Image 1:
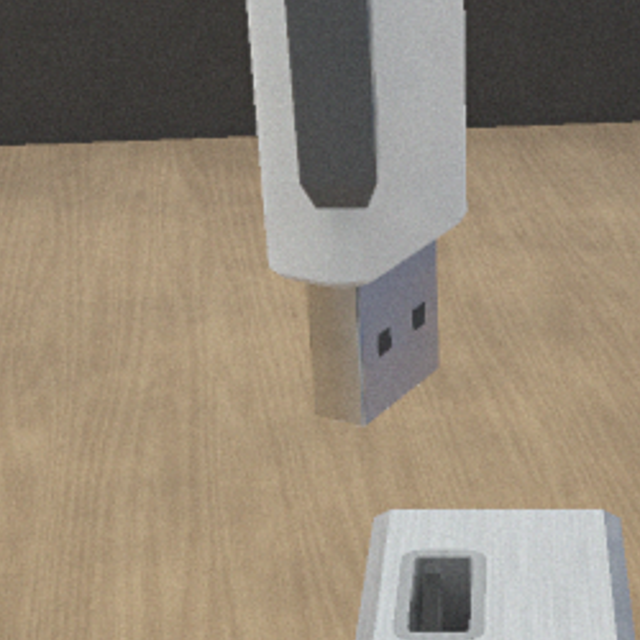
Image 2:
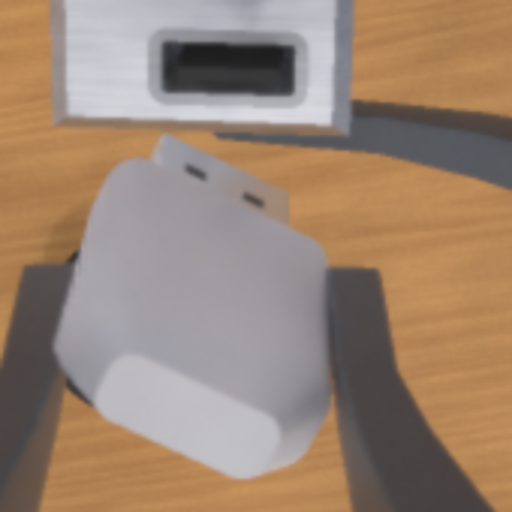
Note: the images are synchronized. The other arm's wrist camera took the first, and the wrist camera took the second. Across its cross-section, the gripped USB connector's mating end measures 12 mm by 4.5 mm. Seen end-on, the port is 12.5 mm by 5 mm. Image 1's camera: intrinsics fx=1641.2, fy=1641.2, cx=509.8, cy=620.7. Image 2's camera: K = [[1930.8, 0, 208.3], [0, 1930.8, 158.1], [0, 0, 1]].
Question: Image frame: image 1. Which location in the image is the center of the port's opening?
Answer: x=441, y=593
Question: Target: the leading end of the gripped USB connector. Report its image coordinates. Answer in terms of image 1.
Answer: x=378, y=392
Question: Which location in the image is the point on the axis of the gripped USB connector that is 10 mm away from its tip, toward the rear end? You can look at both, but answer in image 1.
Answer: x=373, y=269
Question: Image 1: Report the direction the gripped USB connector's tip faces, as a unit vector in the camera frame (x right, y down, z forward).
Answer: [0.00, 0.84, 0.54]
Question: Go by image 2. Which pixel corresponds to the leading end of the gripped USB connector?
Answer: x=215, y=184
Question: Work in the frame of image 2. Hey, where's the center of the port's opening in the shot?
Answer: x=227, y=68
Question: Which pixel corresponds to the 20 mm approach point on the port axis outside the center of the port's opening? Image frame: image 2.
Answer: x=212, y=142
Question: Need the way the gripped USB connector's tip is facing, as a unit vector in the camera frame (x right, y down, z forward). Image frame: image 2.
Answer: [0.05, -0.35, 0.94]
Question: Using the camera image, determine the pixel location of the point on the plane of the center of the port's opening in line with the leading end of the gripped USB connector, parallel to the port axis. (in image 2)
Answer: x=229, y=113
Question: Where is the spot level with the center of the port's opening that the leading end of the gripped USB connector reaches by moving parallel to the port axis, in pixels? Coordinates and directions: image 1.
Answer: x=388, y=594
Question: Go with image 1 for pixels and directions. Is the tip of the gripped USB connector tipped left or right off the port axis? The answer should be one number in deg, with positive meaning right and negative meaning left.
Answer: 0
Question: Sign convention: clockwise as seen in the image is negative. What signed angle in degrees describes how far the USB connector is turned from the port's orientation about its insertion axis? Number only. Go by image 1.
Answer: -26
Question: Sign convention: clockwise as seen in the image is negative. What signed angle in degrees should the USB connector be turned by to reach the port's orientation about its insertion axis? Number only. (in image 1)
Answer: 26
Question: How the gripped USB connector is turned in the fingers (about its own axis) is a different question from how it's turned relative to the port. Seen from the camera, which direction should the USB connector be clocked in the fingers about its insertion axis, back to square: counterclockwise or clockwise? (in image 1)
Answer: counterclockwise
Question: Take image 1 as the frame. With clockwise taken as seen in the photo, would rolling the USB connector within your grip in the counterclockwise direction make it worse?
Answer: No
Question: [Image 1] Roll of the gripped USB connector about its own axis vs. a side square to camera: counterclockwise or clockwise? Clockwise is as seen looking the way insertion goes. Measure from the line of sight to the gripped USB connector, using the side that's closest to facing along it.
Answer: clockwise
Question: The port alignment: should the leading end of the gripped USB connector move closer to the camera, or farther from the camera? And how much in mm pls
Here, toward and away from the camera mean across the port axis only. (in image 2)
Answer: closer, 4.3 mm
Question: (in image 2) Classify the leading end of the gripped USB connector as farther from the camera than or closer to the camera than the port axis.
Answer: farther
